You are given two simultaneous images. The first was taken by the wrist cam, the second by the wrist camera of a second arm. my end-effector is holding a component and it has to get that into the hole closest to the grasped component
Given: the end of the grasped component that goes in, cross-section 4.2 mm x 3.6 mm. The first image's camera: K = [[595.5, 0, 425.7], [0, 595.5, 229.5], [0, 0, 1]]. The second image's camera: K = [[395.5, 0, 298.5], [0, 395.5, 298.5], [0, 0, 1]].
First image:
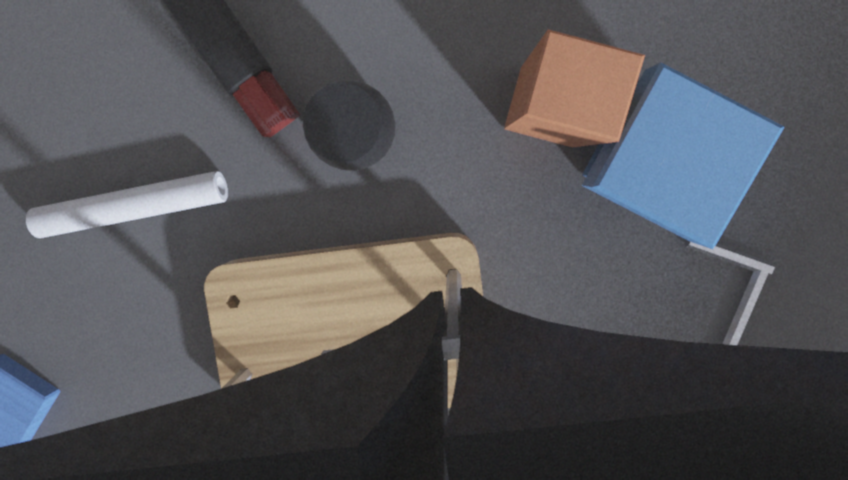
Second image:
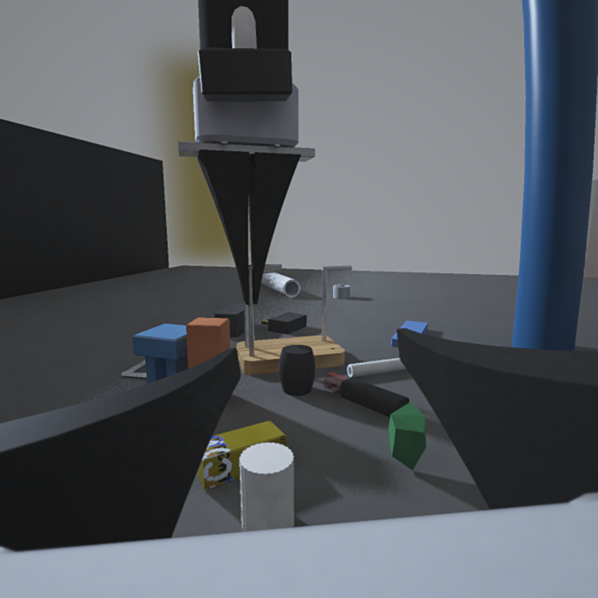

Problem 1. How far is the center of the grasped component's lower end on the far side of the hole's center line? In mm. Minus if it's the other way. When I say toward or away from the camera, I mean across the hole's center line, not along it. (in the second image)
0.0
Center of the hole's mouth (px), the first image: (453, 275)
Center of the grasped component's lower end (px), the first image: (453, 275)
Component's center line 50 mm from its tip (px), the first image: (453, 321)
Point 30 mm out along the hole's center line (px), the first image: (453, 299)
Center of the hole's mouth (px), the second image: (252, 355)
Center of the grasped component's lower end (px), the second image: (252, 355)
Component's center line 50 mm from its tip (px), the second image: (250, 290)
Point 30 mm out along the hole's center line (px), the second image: (251, 317)
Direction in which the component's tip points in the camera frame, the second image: [0.00, 0.98, 0.19]
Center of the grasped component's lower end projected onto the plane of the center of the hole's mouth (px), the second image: (252, 355)
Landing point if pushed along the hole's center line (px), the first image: (453, 275)
